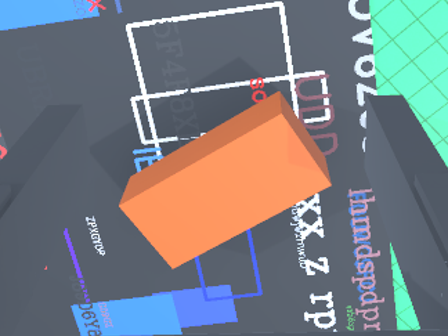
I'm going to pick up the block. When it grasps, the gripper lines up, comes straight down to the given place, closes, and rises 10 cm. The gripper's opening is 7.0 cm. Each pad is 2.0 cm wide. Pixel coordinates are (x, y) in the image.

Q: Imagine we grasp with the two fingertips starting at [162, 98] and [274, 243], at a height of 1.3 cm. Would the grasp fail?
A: No.
